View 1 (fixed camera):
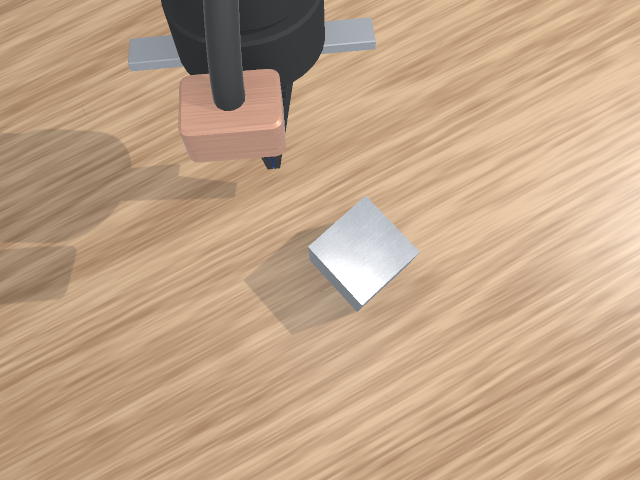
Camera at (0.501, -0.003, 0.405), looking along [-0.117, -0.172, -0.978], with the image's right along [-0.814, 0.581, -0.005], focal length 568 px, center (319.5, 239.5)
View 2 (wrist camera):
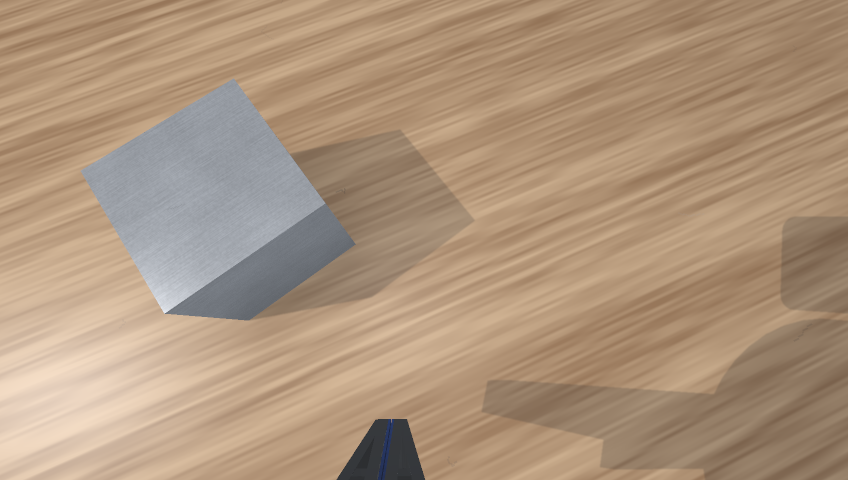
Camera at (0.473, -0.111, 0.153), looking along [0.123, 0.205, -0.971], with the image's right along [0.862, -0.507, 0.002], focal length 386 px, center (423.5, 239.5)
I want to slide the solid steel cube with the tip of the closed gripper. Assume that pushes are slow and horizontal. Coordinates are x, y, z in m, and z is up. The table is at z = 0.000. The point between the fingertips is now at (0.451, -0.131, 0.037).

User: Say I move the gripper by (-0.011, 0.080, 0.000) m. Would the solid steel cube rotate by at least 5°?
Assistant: No.

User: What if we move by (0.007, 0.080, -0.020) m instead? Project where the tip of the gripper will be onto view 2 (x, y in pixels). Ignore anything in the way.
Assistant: (306, 210)

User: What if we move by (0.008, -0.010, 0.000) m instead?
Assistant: (435, 458)

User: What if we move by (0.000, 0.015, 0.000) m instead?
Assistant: (366, 389)
